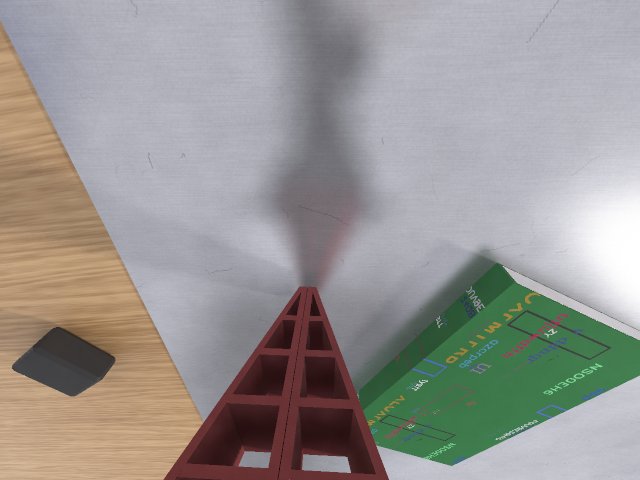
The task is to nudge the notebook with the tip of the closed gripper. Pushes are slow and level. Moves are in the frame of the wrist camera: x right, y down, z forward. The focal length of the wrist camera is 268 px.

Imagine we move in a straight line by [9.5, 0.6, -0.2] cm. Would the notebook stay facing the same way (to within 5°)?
No

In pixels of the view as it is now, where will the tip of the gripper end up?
[517, 312]

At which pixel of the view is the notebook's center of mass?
[468, 391]

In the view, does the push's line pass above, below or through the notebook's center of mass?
Above it

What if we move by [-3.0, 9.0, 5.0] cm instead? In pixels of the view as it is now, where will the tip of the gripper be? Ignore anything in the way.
[264, 421]
